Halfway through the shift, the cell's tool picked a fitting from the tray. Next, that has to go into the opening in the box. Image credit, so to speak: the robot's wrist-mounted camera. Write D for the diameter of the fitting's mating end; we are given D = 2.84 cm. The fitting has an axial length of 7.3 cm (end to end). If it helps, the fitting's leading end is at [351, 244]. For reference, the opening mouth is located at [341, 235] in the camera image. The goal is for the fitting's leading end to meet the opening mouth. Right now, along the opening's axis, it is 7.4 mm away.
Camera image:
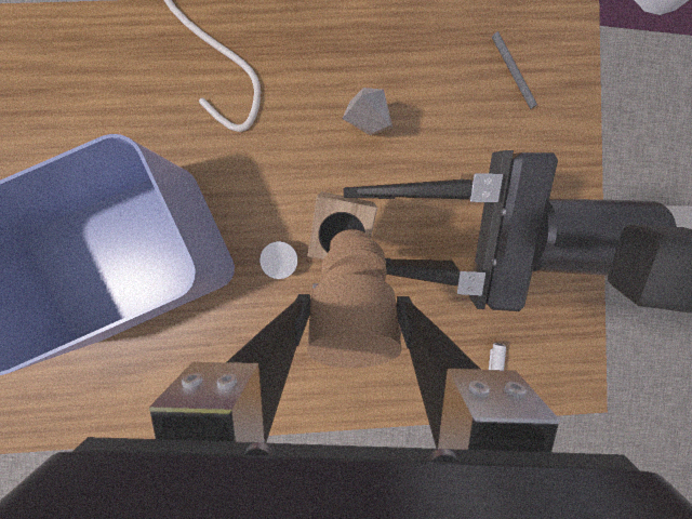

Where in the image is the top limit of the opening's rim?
[341, 213]
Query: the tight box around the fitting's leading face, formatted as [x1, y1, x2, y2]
[331, 229, 372, 257]
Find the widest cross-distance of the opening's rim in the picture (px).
44
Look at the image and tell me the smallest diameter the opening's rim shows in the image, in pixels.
43
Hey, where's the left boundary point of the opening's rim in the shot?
[319, 235]
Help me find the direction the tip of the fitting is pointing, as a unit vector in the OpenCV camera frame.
[-0.01, -0.79, 0.61]
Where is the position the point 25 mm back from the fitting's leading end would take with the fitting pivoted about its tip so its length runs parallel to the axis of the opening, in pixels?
[351, 255]
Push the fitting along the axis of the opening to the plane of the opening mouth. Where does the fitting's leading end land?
[351, 241]
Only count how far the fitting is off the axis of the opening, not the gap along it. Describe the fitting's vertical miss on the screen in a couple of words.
Too far down
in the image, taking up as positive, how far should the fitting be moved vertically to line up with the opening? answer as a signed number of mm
+4 mm
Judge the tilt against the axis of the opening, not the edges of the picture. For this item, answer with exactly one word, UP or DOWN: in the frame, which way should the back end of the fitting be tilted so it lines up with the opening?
UP
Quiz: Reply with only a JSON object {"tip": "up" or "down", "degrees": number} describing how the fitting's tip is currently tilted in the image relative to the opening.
{"tip": "up", "degrees": 33}
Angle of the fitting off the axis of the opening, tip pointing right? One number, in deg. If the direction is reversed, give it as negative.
-1
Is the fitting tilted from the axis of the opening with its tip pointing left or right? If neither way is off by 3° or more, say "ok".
ok
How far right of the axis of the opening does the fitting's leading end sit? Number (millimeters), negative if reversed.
7
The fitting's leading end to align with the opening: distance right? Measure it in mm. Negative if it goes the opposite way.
-7
